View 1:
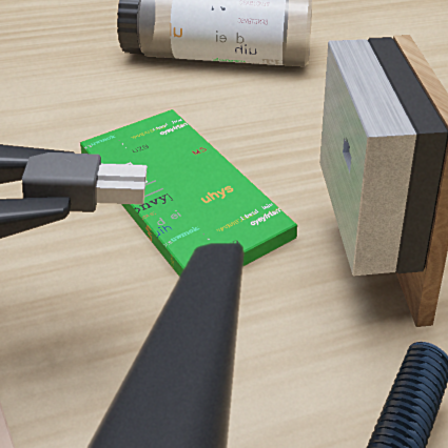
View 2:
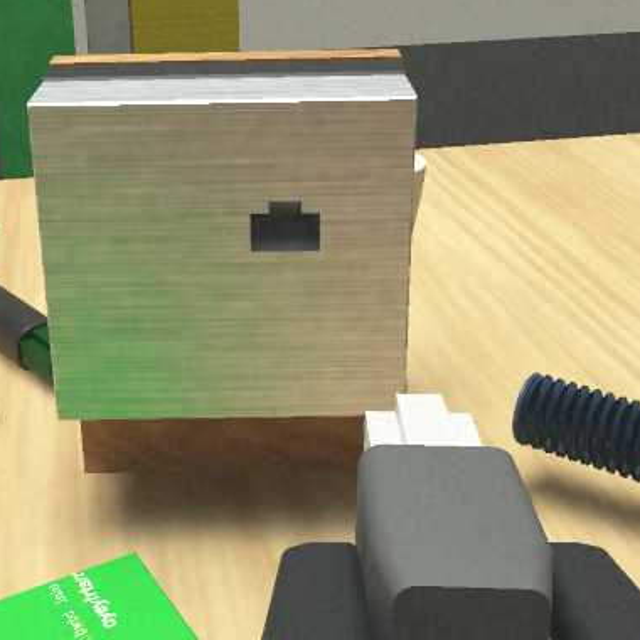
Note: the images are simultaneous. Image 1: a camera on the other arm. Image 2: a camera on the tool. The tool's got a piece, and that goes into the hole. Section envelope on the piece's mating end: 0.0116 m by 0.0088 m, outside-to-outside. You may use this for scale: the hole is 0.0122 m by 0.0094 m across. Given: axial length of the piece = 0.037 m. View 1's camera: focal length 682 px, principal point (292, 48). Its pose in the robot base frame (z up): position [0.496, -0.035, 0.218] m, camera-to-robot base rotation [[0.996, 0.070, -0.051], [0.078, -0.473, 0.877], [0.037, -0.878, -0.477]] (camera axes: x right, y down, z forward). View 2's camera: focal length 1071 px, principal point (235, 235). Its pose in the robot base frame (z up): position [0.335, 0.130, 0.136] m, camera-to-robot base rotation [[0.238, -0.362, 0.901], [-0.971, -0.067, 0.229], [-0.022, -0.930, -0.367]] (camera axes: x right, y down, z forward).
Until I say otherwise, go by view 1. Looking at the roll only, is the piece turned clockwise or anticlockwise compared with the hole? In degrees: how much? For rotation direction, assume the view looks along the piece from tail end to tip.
1° clockwise
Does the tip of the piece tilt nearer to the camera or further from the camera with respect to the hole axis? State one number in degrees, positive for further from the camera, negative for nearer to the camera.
+2
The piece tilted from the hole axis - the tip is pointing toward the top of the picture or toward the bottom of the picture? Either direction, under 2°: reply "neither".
Down
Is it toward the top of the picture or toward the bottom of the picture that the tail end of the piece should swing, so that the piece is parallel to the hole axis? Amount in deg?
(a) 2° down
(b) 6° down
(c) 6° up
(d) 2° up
b
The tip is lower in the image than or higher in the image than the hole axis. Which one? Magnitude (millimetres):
5.7 mm lower
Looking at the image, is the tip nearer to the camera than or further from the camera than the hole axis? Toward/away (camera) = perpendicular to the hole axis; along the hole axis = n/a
Nearer
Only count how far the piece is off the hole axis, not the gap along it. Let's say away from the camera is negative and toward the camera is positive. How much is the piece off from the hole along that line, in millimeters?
+11.5 mm
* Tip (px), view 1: (145, 184)
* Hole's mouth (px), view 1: (346, 154)
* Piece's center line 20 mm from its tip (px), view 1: (82, 182)
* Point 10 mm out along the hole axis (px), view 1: (319, 156)
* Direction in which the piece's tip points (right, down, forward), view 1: [0.98, 0.07, 0.17]
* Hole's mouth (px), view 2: (285, 232)
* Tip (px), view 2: (416, 438)
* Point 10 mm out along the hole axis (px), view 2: (287, 254)
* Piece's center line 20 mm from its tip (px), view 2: (440, 534)
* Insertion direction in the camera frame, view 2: [0.01, -0.37, 0.93]
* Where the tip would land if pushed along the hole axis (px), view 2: (357, 216)
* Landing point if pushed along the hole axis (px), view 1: (355, 170)
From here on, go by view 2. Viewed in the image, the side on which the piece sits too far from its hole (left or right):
Right
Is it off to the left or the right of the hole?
right
